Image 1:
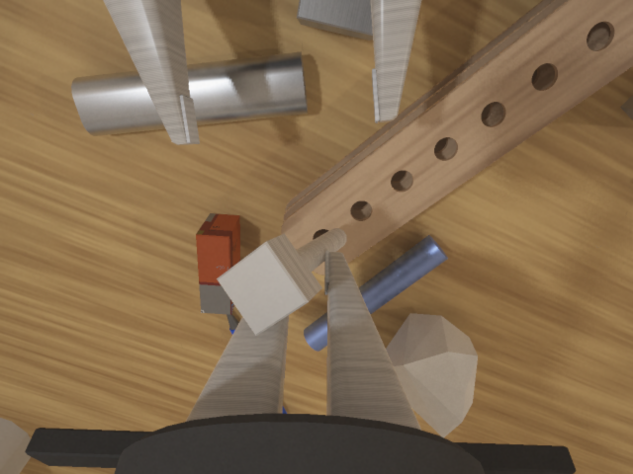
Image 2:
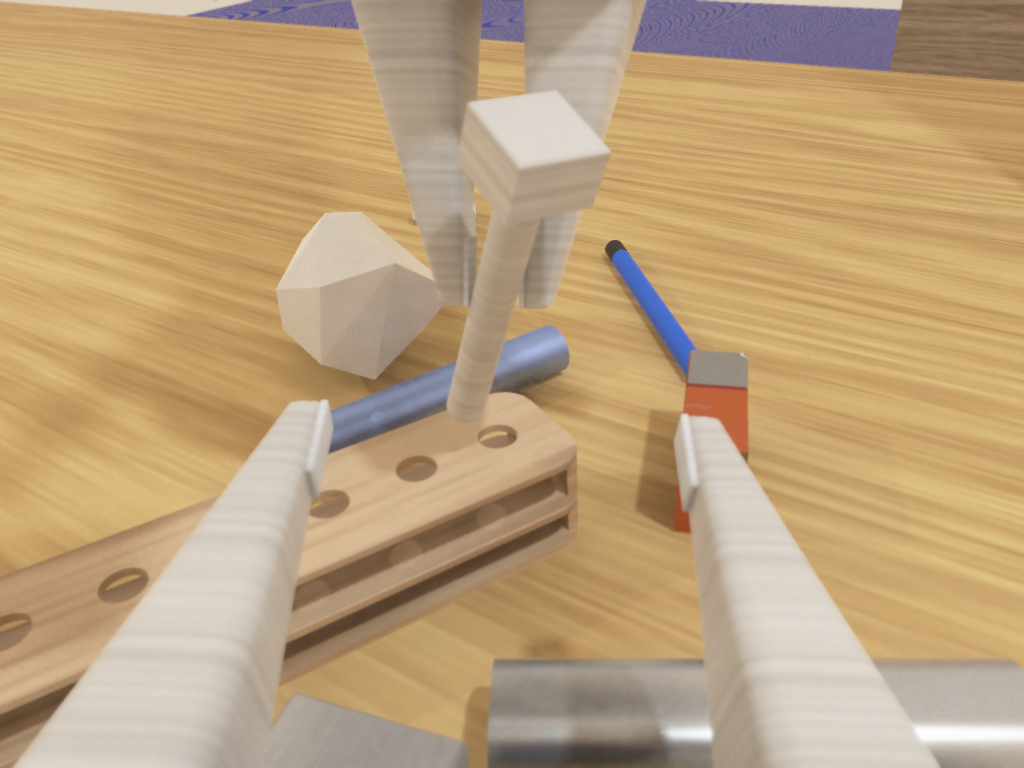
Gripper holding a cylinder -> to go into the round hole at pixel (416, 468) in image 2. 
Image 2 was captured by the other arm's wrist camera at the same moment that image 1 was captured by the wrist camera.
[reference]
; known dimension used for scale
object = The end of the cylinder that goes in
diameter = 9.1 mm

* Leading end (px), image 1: (336, 238)
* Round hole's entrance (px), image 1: (361, 211)
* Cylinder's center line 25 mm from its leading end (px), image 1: (320, 249)
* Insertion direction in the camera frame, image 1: [0.01, -0.44, 0.90]
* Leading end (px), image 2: (465, 407)
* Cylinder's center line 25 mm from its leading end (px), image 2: (483, 337)
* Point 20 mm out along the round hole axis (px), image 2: (406, 400)
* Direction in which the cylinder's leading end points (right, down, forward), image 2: [-0.20, 0.63, 0.75]
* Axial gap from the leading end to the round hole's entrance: 13.4 mm
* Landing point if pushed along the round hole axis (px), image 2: (469, 451)
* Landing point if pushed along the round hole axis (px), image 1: (335, 226)
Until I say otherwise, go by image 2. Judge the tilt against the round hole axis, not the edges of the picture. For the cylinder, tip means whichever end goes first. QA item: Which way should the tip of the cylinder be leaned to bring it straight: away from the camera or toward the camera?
The tip should be leaned 19° toward the camera.
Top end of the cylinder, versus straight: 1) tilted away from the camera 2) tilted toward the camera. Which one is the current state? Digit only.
2
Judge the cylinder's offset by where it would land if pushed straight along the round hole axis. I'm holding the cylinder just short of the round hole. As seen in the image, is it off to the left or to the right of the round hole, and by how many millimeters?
To the right, 13.6 mm
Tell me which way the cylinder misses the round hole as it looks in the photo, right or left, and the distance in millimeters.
Right, 13.6 millimeters
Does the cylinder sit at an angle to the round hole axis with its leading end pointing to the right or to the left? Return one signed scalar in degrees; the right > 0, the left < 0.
-12
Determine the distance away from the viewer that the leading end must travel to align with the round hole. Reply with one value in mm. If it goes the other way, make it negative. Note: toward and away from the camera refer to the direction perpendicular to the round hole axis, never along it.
-4.1
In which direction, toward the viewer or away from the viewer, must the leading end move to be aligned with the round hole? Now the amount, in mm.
4.1 mm toward
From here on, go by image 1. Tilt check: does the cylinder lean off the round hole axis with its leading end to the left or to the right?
Right
